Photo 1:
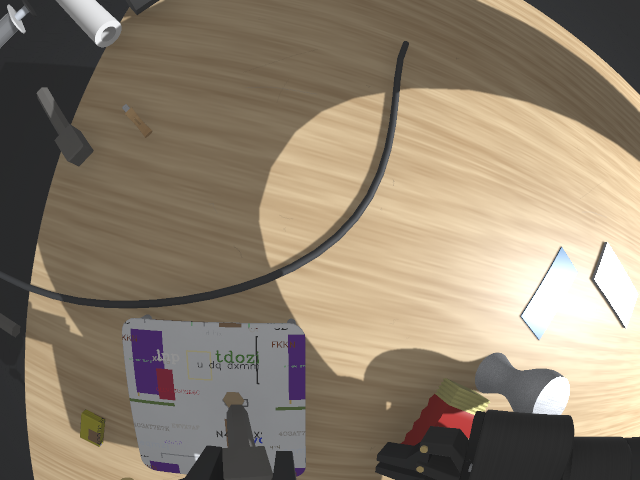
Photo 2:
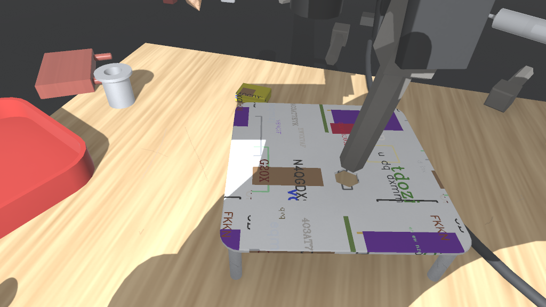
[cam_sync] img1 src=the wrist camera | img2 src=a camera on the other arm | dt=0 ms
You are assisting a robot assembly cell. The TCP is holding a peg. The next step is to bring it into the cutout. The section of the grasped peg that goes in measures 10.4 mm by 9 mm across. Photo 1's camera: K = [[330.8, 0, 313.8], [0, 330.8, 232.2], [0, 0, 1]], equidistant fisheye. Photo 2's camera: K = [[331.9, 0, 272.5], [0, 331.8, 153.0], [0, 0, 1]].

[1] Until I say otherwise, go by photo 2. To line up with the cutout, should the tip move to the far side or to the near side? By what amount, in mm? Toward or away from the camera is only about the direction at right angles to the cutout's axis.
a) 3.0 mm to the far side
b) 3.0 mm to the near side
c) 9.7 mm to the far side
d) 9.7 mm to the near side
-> a

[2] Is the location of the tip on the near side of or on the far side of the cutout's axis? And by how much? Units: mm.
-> Near side, 3.0 mm

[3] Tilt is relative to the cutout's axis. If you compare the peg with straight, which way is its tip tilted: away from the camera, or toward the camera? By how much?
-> Away from the camera, 6 degrees

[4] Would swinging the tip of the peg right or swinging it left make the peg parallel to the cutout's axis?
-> Right

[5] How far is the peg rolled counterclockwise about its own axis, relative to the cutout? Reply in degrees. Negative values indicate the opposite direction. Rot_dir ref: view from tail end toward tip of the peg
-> 0
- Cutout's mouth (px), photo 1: [233, 401]
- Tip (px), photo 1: [236, 412]
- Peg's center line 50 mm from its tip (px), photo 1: [245, 464]
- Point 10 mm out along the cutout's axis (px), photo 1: [231, 409]
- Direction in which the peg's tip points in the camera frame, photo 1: [-0.27, 0.14, 0.95]
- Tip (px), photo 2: [351, 162]
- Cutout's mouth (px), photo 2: [346, 177]
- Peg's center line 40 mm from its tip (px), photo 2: [388, 86]
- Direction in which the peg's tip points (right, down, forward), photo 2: [-0.13, 0.64, 0.76]
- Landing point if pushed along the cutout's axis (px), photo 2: [345, 181]
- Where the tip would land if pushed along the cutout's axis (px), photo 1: [238, 402]

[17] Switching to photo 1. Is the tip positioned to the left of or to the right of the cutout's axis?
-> Right
